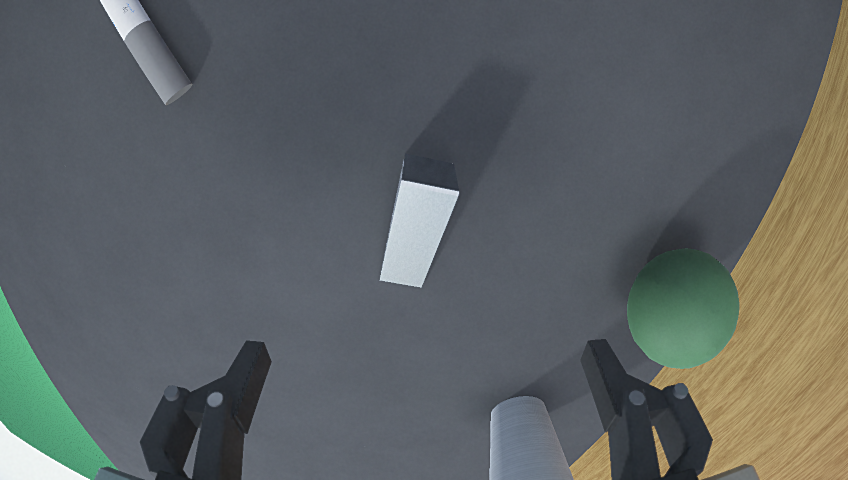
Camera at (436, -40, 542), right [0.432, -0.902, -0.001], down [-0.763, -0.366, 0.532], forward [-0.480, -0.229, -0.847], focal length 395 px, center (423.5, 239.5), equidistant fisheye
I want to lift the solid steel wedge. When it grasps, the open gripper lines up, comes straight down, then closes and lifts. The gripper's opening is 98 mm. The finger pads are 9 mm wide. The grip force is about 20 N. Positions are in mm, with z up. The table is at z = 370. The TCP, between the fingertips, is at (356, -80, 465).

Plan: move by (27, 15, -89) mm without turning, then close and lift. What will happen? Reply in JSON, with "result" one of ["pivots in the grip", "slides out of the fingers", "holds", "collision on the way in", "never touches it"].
{"result": "slides out of the fingers"}

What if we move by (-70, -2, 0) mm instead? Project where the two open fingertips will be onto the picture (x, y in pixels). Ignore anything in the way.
(250, 441) and (475, 452)

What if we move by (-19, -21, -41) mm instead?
(336, 322) and (564, 319)

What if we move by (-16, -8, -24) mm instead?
(298, 338) and (554, 336)

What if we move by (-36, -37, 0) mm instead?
(344, 434) and (589, 425)
